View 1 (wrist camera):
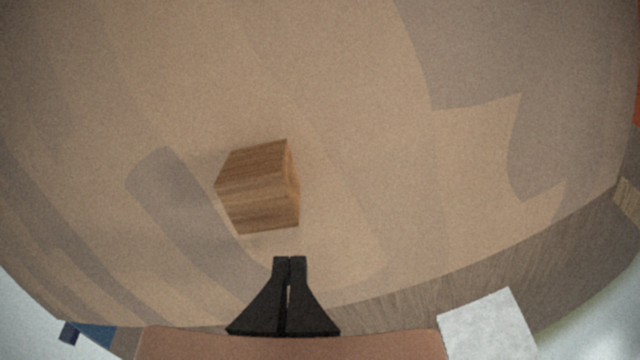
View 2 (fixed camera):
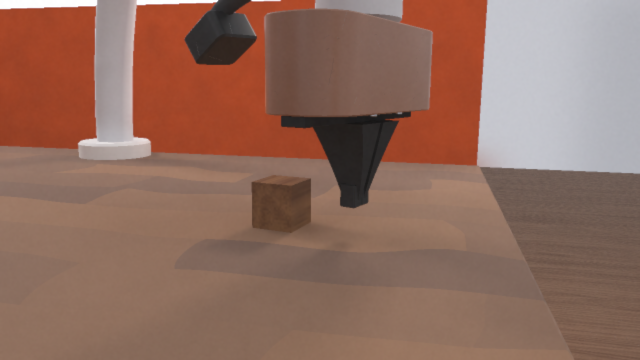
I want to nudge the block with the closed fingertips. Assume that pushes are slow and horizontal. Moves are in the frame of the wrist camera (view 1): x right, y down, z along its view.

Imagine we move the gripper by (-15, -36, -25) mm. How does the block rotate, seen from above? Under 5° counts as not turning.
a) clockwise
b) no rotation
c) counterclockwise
a

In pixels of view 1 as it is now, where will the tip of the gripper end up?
(252, 203)

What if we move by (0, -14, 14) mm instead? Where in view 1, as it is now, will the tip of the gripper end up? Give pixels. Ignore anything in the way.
(292, 233)

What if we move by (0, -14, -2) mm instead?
(289, 238)
